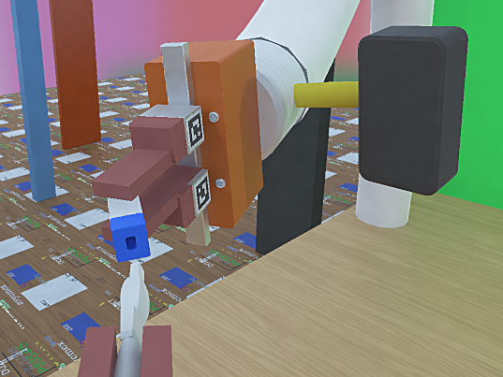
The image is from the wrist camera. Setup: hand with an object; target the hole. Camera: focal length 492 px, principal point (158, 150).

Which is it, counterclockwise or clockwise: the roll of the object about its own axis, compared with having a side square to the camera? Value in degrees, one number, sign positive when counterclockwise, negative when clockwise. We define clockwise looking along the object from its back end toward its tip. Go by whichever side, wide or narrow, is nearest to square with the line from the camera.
26
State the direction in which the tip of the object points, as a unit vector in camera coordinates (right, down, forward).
[0.01, -0.37, 0.93]
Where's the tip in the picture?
(137, 268)
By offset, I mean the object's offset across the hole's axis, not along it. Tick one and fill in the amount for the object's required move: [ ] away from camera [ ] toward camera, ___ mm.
Away from camera, 4.7 mm
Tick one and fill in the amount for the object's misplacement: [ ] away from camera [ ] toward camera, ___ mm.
Toward camera, 4.7 mm
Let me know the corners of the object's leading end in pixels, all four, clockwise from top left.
(130, 263), (139, 260), (145, 273), (136, 276)
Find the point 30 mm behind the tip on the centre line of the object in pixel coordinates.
(131, 342)
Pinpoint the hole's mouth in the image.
(131, 243)
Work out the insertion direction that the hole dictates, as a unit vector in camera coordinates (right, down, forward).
[-0.15, -0.35, 0.93]
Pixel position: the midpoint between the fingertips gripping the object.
(131, 354)
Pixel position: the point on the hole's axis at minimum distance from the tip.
(138, 281)
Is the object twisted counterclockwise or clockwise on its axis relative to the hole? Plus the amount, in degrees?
counterclockwise, 14 degrees
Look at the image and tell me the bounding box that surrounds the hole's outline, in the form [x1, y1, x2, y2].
[125, 236, 137, 250]
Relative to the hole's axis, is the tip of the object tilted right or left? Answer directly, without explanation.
right
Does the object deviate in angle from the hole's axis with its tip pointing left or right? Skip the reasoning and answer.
right
